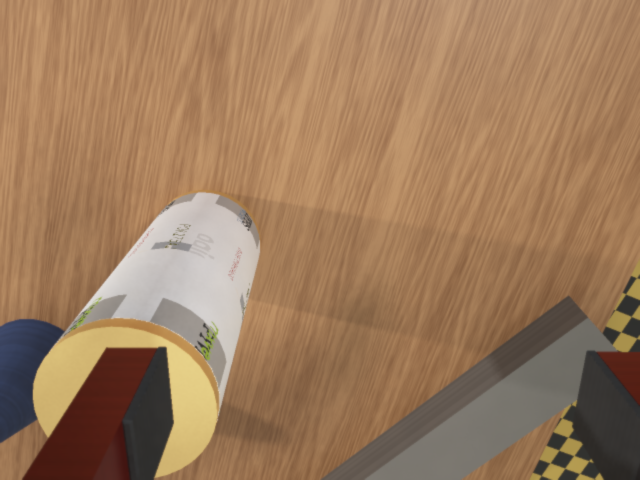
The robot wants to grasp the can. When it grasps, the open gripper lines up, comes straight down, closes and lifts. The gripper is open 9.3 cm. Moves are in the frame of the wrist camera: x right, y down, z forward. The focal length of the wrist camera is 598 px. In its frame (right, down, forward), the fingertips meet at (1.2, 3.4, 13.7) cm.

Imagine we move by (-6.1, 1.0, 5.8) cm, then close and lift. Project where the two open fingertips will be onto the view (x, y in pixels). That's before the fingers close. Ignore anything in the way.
(26, 372) and (312, 374)

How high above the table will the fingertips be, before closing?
11.2 cm

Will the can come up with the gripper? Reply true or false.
true
